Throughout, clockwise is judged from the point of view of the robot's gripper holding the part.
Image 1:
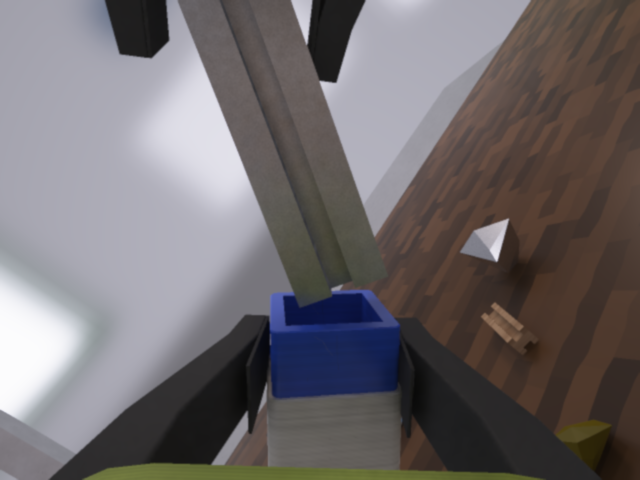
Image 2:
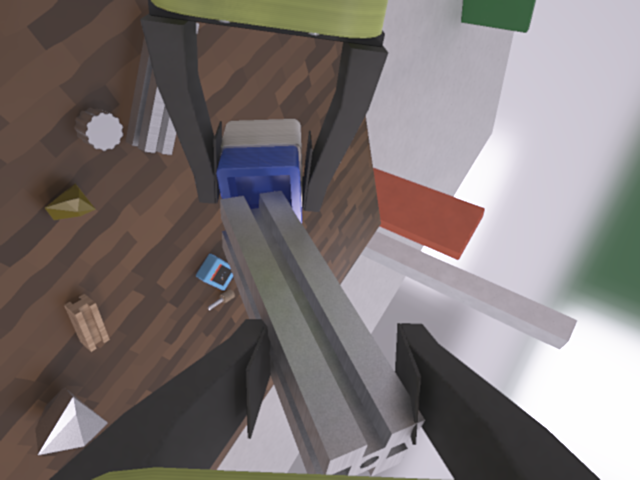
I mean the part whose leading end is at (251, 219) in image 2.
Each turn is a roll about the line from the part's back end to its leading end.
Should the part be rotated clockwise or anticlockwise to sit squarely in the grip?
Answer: Anticlockwise
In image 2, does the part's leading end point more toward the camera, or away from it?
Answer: Away
